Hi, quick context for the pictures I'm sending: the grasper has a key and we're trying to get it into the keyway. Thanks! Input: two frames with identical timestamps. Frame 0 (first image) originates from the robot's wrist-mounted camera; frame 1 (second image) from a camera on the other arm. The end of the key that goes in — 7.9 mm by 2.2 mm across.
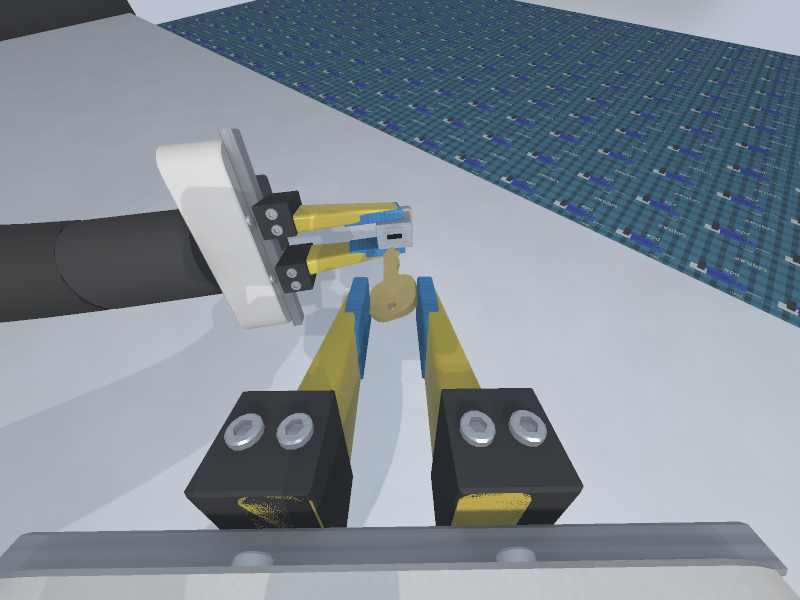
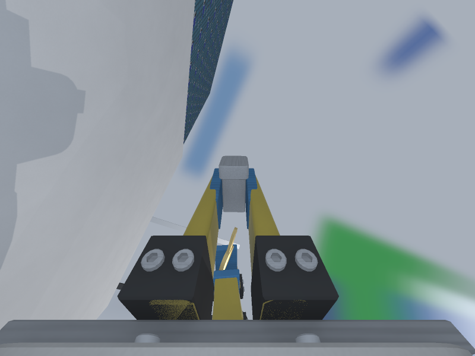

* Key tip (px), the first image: (391, 249)
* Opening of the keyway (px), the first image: (394, 236)
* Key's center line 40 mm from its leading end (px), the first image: (393, 310)
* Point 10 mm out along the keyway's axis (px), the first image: (394, 242)
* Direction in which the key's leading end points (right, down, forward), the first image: [-0.03, -0.73, 0.68]
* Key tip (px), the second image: (235, 228)
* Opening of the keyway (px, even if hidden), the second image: (234, 204)
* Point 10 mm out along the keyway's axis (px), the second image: (234, 215)
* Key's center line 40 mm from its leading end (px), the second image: (224, 264)
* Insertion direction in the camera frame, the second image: [0.00, -0.92, -0.39]
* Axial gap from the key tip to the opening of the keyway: 21 mm
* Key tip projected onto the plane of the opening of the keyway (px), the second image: (235, 204)
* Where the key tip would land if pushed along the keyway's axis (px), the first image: (392, 235)
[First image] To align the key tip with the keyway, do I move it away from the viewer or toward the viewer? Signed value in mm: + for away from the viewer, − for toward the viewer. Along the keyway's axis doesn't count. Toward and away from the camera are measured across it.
1
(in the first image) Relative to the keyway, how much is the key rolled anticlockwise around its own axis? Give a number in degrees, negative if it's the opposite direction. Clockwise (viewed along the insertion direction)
19
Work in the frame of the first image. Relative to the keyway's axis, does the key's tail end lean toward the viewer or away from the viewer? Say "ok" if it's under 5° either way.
Away
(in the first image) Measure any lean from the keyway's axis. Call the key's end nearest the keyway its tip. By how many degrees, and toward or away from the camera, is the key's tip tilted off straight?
14 degrees, toward the camera.
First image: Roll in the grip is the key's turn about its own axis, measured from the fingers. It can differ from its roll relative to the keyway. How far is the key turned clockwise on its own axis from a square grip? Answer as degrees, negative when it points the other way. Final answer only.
-24
